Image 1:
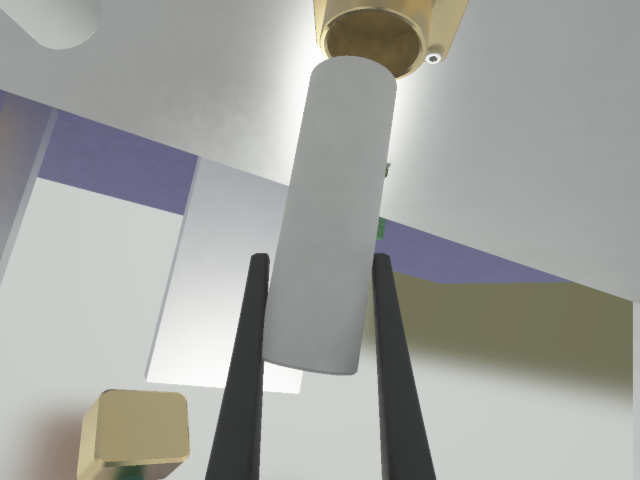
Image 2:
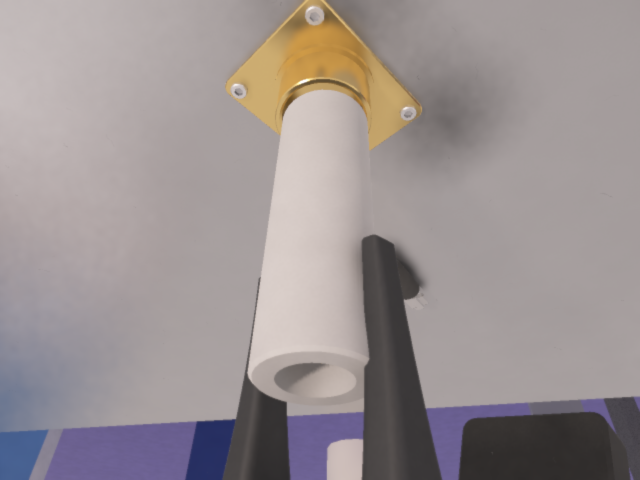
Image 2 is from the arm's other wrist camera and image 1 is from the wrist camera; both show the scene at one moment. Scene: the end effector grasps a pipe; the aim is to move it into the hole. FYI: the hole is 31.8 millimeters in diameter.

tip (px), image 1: (353, 85)
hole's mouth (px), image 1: (372, 50)
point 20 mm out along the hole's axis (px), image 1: (363, 102)
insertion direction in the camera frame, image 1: [0.16, -0.96, 0.21]
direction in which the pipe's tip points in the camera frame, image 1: [0.16, -0.96, 0.21]
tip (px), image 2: (324, 127)
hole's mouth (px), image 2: (323, 121)
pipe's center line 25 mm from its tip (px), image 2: (323, 174)
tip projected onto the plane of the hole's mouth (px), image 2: (325, 108)
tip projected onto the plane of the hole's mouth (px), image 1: (358, 56)
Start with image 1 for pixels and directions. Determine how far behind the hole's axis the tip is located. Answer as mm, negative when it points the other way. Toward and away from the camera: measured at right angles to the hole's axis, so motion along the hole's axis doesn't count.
3.8
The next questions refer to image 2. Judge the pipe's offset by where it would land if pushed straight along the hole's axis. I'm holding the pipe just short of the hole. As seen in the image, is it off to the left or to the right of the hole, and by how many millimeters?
To the right, 0.7 mm
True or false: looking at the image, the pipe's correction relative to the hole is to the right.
False
